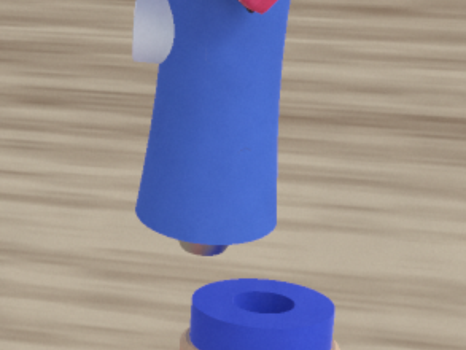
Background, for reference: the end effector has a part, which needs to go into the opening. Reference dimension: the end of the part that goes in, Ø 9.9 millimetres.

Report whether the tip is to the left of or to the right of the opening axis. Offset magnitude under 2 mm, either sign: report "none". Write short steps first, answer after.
Tip at [203, 245], opening at [263, 302]
Gap along the axis ≈ 9.5 mm
Pushed straight in, it lands at [199, 303]
Its miss has a component of 63.4 px to the left
Scale that way ≈ 6.32 px/mm
Offset = 63.4 / 6.32 = 10.0 mm
Answer: Left
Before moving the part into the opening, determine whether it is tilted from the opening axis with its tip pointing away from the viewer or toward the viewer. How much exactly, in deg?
8 deg away
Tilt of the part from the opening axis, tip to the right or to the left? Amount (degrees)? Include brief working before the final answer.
Tip at [203, 245]
30 mm back along its center line: [221, 57]
If it were straight, that would be at [215, 50]
The difference has a component of 7.2 px to the right
At about 6.91 px/mm, that's 7.2 / 6.91 = 1.0 mm
Its tail end leans asin(1.0 / 30) = 2° that way, so its tip points to the left
Answer: 2 deg left
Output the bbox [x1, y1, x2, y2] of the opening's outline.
[231, 291, 294, 313]
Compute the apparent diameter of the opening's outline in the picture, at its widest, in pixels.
63
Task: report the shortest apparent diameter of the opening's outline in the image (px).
22
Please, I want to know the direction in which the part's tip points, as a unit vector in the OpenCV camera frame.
[-0.08, 0.89, 0.45]
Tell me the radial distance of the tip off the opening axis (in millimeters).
10.4
